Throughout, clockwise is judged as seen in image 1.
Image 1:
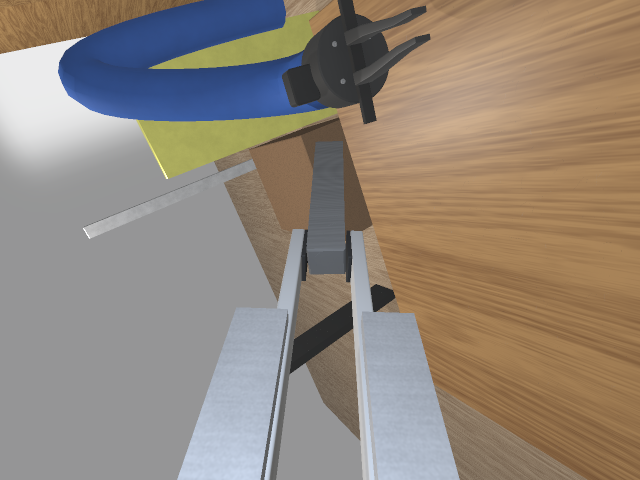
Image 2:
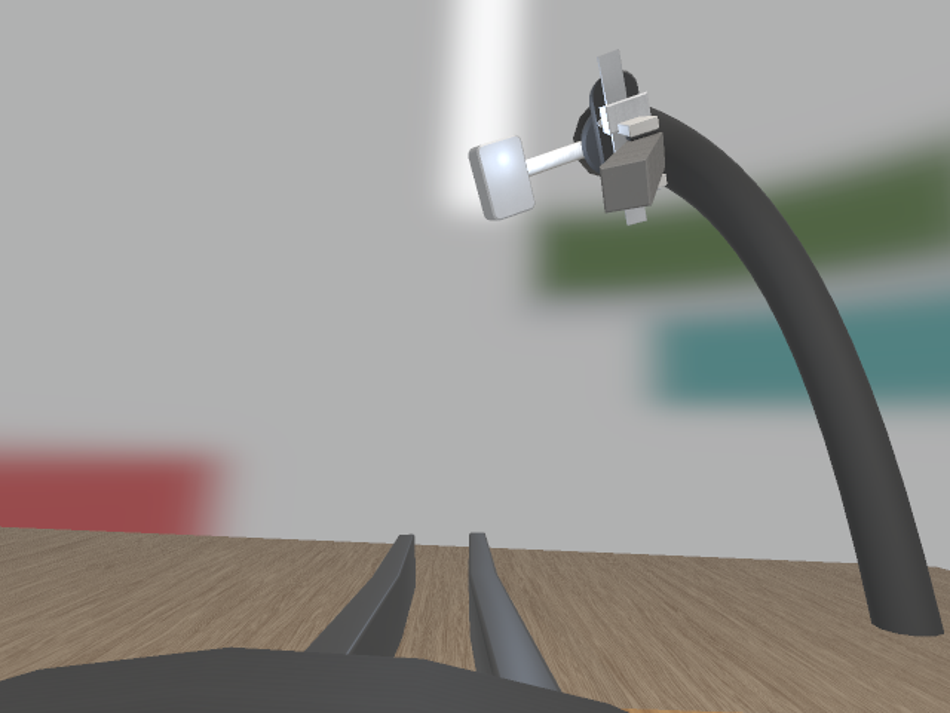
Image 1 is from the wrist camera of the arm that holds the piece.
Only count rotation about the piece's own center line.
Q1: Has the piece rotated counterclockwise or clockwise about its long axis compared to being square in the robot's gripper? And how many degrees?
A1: 4 degrees counterclockwise
